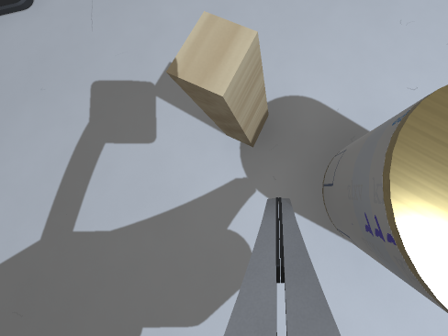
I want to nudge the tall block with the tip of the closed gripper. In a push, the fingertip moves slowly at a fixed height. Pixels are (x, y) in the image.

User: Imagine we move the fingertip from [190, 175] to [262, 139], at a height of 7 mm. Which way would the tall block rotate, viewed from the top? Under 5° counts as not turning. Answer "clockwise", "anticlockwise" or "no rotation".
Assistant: anticlockwise
